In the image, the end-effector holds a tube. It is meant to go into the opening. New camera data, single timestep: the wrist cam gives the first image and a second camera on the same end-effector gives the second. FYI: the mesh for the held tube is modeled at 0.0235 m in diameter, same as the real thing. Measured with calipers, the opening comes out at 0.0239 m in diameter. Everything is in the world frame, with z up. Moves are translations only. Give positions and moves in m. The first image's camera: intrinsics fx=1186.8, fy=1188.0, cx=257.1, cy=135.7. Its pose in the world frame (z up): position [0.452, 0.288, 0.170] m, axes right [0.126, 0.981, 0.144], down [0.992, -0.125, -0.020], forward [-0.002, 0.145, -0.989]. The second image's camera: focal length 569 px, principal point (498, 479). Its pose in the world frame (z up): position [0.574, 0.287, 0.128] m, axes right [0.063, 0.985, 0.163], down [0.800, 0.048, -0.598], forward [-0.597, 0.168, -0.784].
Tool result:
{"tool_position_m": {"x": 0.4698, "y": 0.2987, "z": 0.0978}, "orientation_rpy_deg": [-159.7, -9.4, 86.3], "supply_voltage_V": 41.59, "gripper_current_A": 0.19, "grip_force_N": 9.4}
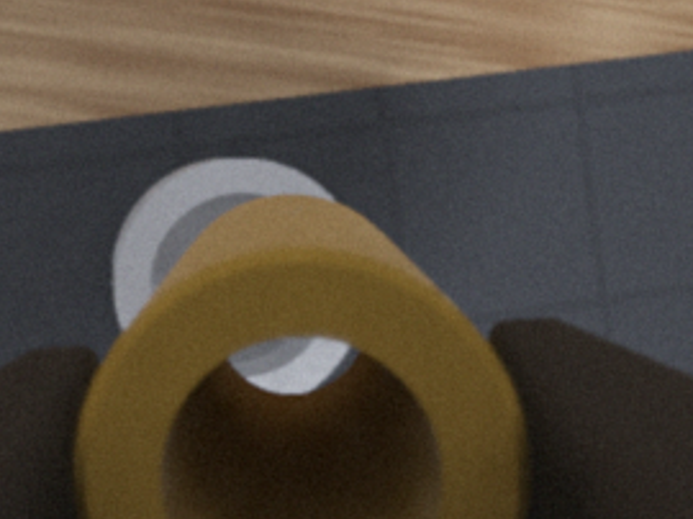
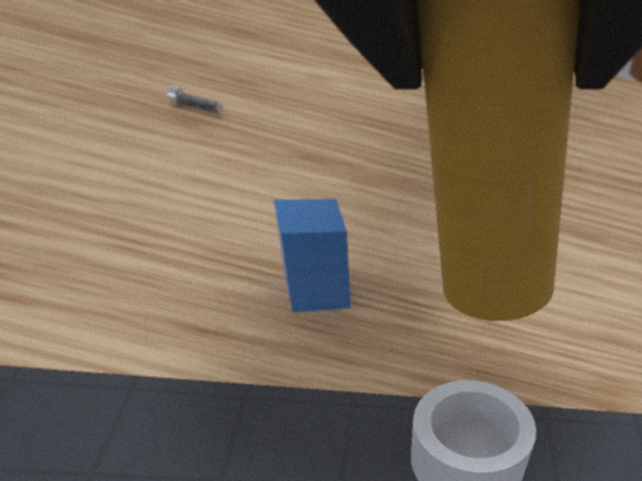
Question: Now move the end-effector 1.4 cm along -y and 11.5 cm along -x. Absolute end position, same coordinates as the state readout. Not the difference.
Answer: {"x": 0.3548, "y": 0.2847, "z": 0.0978}
